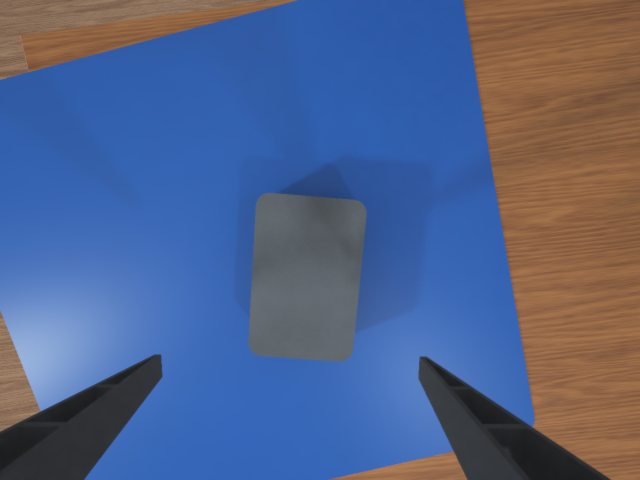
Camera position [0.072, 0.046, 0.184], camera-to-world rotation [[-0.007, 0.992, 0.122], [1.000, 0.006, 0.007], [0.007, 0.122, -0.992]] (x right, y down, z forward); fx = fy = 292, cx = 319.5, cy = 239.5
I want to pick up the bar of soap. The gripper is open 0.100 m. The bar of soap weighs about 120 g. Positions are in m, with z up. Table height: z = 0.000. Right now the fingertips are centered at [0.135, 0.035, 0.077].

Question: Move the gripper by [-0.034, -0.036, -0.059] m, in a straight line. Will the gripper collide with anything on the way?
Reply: Yes.
